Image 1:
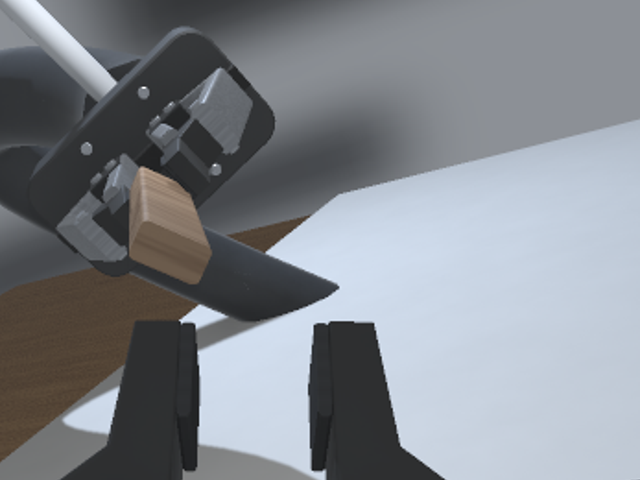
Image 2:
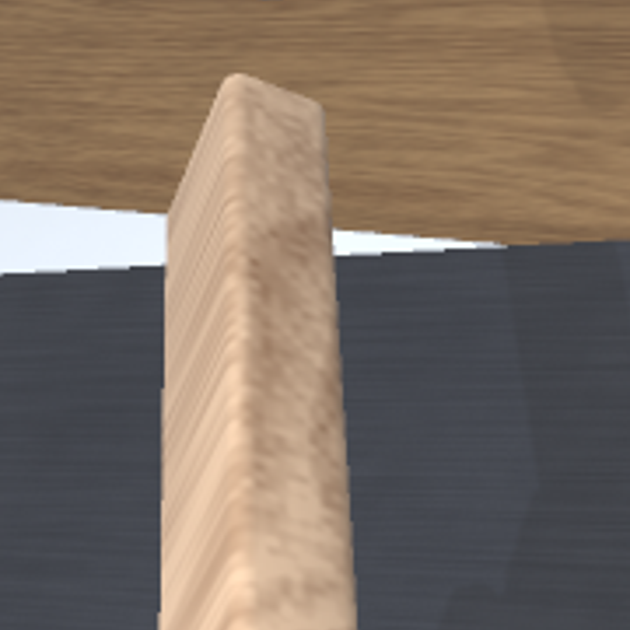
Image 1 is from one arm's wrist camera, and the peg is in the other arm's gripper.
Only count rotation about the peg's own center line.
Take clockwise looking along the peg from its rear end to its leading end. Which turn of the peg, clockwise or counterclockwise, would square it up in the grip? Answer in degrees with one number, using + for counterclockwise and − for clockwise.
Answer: 22
